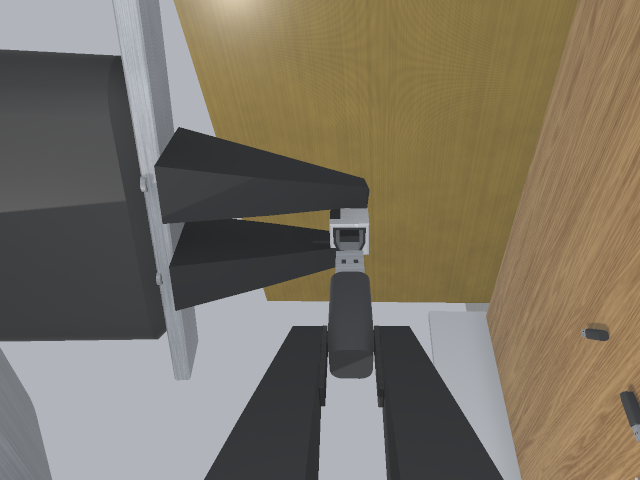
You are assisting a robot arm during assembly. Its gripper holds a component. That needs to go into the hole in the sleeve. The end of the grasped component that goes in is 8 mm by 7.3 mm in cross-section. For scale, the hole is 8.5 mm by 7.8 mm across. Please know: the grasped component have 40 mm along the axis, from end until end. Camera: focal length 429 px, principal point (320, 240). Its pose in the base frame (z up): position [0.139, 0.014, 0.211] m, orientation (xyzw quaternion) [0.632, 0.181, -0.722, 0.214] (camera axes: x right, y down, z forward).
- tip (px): (349, 260)
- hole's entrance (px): (349, 240)
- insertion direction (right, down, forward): [0.05, -0.54, 0.84]
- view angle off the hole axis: 32.5°
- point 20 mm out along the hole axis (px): (349, 278)
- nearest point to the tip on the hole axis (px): (349, 260)
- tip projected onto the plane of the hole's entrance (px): (349, 240)
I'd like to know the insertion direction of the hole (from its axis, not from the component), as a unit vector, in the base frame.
[-1.00, 0.00, 0.06]
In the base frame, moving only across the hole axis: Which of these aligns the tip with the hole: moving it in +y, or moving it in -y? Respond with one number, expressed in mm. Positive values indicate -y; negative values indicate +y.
0
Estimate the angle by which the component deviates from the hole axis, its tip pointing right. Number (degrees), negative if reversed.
0.0
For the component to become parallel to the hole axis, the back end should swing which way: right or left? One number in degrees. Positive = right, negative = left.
0.0
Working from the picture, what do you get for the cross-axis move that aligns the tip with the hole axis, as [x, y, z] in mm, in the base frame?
[0.0, -0.1, 0.0]
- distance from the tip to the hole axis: 0 mm
